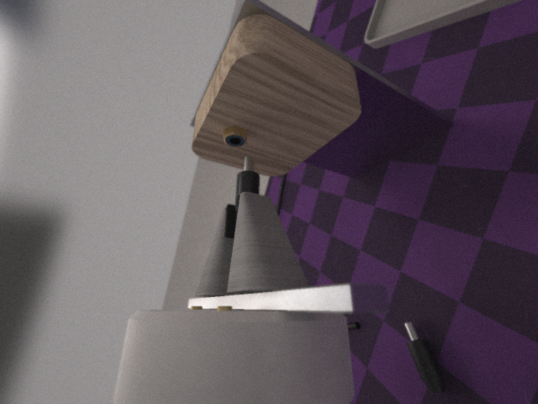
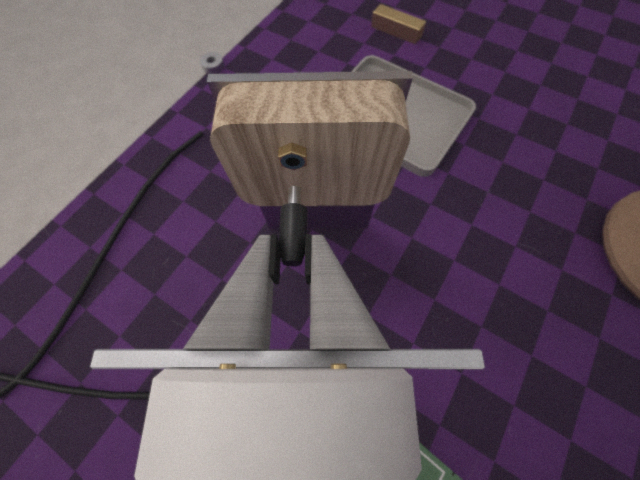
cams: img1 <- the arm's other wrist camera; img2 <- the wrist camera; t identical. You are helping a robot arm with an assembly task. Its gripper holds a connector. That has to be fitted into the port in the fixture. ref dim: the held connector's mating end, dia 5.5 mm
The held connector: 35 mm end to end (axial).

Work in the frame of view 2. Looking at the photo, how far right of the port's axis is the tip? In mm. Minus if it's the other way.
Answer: 1.4
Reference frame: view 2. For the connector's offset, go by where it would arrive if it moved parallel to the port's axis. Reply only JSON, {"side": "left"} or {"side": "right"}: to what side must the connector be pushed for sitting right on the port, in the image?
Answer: {"side": "left"}
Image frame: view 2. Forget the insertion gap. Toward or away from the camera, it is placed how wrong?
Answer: Too far away from the camera
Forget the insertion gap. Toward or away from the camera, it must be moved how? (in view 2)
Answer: Toward the camera
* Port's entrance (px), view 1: x=235, y=140
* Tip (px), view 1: x=249, y=157
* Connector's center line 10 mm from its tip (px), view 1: x=248, y=174
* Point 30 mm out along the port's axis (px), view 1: x=232, y=193
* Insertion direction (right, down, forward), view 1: [0.00, -0.93, 0.38]
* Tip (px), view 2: x=294, y=187
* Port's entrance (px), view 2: x=292, y=161
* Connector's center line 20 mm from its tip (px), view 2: x=293, y=228
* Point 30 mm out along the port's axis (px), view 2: x=290, y=225
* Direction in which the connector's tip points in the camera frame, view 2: [0.00, -0.92, 0.39]
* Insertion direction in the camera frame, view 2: [0.00, -0.93, 0.38]
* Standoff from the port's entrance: 7.7 mm
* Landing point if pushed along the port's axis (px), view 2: x=295, y=173
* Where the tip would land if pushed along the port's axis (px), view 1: x=249, y=145
